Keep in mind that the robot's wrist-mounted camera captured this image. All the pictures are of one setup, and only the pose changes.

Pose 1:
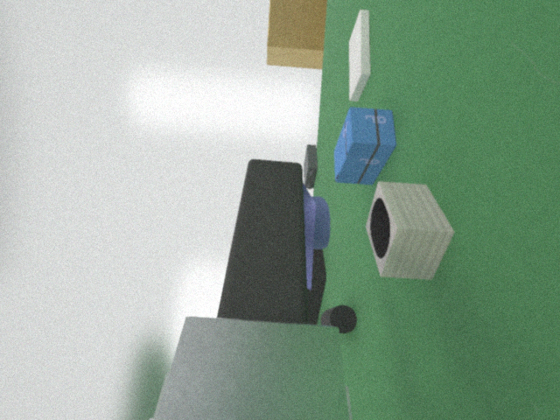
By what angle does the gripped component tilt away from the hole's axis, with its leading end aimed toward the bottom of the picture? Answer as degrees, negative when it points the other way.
-4

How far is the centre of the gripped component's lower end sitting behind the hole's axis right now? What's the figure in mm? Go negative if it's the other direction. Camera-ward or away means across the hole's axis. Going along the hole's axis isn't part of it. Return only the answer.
5.2

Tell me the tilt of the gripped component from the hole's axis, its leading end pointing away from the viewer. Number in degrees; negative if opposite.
2

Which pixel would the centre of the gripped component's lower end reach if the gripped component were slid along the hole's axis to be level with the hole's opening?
(375, 225)

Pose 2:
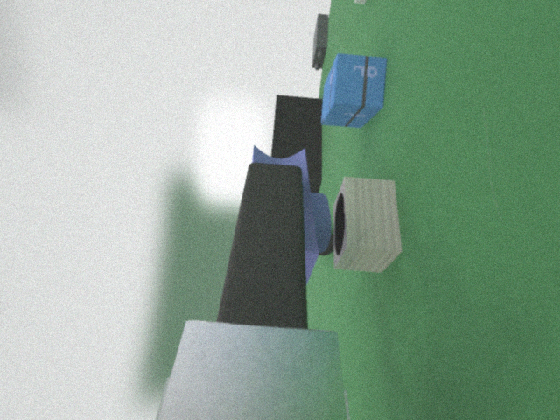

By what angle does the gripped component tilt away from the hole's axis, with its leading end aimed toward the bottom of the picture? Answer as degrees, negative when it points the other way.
-1

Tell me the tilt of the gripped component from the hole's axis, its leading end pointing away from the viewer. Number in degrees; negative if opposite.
6

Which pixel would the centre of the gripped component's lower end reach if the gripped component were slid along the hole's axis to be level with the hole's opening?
(339, 223)

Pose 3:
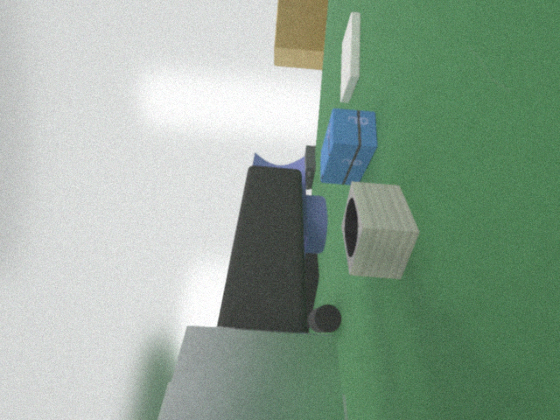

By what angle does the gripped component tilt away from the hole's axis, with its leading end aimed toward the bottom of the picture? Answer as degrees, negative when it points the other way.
0

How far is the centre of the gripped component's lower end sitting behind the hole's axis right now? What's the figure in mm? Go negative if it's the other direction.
0.0

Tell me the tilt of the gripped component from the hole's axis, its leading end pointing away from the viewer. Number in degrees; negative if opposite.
0

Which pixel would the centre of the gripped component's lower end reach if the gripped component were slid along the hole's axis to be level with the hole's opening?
(350, 226)

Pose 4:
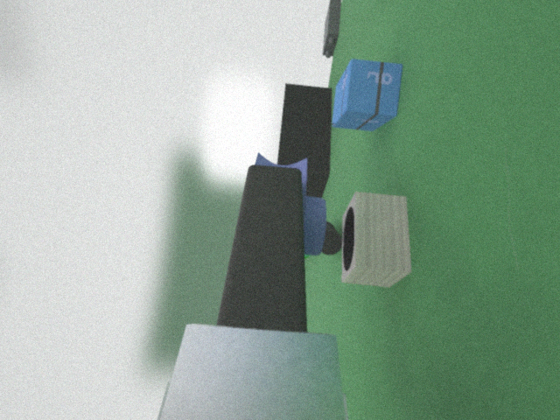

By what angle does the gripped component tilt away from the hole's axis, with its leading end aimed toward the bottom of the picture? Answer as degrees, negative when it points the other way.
2

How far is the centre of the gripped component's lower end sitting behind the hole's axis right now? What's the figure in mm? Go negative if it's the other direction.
-1.4

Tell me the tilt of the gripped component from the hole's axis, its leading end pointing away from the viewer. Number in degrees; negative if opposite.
-1

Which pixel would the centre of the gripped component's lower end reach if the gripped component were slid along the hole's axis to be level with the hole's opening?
(349, 229)

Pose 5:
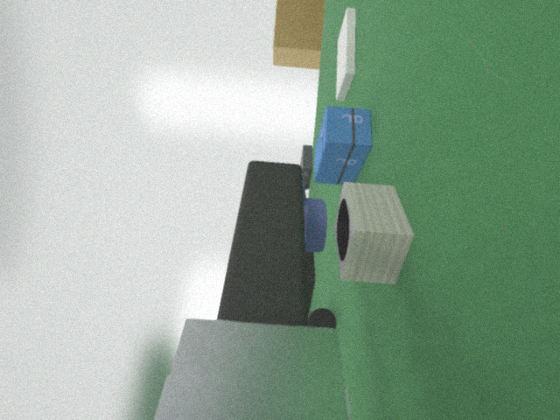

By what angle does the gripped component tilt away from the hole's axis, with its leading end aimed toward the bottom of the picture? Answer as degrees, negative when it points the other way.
-1

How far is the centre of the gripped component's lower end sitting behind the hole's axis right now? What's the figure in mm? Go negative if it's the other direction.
7.5

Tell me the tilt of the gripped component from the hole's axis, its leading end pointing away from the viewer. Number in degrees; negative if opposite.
-1

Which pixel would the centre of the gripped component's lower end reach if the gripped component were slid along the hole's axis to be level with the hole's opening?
(339, 226)

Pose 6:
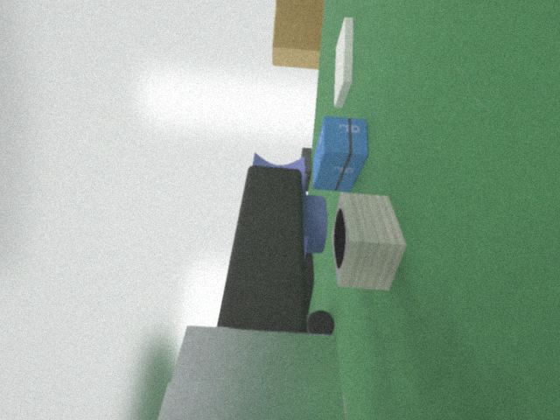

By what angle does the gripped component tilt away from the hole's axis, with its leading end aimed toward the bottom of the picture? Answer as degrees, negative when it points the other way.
0

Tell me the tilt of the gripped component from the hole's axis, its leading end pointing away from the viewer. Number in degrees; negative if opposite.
0

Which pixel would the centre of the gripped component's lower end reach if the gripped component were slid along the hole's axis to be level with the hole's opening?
(340, 225)

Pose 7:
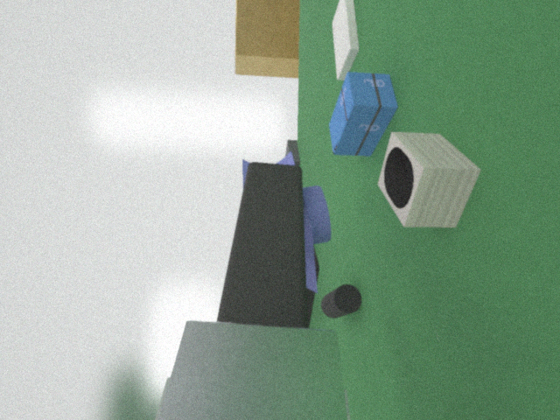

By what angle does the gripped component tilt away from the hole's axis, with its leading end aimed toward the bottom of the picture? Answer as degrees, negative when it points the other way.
-10

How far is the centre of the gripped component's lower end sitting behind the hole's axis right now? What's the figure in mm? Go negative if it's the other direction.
12.2

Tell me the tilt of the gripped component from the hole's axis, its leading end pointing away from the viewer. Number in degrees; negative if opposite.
-6

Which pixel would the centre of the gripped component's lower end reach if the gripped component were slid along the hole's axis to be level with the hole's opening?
(384, 213)

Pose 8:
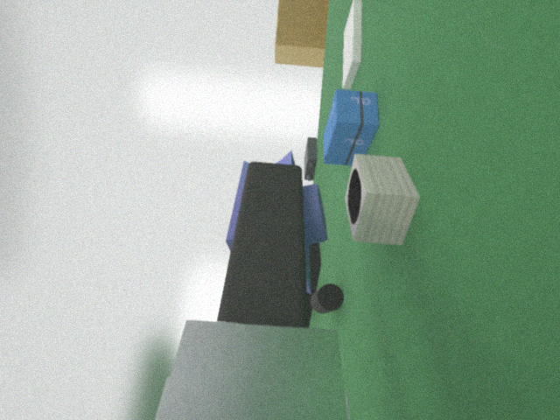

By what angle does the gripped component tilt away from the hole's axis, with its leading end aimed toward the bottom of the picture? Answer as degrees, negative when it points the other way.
-16

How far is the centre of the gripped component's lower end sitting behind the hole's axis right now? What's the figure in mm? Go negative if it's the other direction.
-11.4

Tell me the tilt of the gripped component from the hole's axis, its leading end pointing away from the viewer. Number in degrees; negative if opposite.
-11

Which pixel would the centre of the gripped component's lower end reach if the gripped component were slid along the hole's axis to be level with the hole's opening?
(358, 214)
